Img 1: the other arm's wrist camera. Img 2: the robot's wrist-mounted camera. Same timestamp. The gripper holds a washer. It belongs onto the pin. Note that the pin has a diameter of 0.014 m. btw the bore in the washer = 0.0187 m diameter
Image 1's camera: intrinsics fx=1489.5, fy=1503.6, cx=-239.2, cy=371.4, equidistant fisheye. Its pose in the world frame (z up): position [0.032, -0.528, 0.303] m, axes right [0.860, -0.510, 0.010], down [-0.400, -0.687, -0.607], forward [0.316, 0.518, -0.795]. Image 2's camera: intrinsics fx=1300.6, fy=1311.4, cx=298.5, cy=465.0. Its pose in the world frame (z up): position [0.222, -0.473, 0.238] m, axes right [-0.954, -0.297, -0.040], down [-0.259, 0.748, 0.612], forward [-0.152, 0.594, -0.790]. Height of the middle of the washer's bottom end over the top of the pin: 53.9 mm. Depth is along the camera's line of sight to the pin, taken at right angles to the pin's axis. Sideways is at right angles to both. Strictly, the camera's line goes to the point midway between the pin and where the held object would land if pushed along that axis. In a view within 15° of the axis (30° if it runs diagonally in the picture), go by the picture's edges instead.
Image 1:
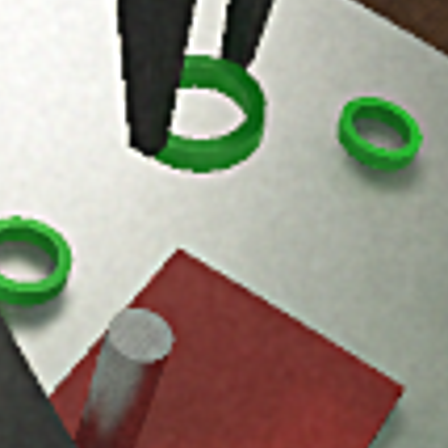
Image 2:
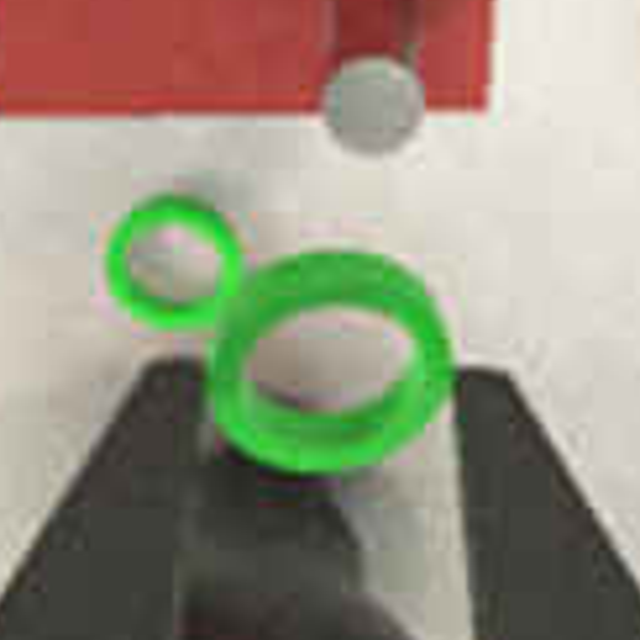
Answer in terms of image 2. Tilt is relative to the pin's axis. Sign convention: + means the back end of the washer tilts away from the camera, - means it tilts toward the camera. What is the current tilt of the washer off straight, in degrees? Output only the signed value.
+7

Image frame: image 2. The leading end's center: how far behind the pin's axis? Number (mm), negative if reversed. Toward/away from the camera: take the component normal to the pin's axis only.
3.5

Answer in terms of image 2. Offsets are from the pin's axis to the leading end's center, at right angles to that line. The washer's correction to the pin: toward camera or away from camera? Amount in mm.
Toward camera, 3.5 mm.
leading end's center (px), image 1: (196, 123)
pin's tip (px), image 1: (140, 334)
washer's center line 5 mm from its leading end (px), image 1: (198, 103)
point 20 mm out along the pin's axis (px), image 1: (161, 270)
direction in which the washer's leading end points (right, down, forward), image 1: [0.17, 0.58, 0.80]
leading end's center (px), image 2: (325, 347)
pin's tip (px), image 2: (372, 109)
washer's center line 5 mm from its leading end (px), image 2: (331, 378)
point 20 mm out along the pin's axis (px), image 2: (373, 174)
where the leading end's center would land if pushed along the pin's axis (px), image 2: (335, 133)
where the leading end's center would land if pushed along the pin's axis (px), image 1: (139, 311)

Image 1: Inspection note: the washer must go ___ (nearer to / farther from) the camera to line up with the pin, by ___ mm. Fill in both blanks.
Nearer to, 5.9 mm
